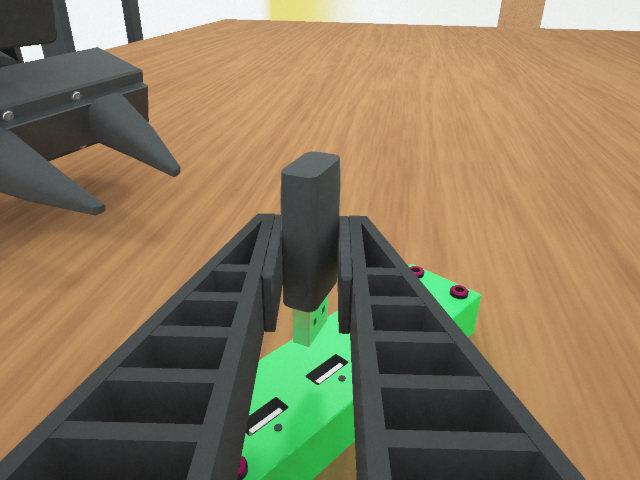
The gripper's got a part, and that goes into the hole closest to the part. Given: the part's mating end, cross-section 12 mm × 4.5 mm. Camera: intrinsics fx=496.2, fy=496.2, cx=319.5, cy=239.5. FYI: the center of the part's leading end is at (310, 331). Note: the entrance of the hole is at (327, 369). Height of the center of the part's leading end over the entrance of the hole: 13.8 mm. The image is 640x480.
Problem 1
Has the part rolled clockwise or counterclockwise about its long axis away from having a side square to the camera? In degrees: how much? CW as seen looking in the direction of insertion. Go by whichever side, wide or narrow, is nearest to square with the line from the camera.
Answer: clockwise, 24°
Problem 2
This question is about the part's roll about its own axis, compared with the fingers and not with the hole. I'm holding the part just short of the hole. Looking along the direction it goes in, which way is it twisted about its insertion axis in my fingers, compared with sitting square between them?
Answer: Clockwise
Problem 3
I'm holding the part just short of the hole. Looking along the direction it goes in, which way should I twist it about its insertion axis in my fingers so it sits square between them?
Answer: Counterclockwise
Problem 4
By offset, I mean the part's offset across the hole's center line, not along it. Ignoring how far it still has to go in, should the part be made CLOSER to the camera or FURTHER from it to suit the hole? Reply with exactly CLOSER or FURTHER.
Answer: FURTHER
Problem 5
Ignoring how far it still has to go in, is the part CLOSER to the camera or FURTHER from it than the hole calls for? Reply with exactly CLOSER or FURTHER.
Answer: CLOSER
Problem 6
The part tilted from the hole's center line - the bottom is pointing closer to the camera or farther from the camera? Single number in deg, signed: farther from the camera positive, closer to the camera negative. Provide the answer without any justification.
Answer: 0
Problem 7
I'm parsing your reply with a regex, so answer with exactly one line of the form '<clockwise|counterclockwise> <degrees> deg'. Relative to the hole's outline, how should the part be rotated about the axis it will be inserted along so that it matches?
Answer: clockwise 21 deg
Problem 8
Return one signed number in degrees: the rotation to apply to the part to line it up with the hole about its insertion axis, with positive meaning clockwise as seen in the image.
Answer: 21
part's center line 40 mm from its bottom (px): (311, 186)
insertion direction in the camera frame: [-0.01, 0.88, 0.48]
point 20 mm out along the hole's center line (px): (328, 309)
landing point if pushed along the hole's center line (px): (310, 371)
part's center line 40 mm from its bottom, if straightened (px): (311, 186)
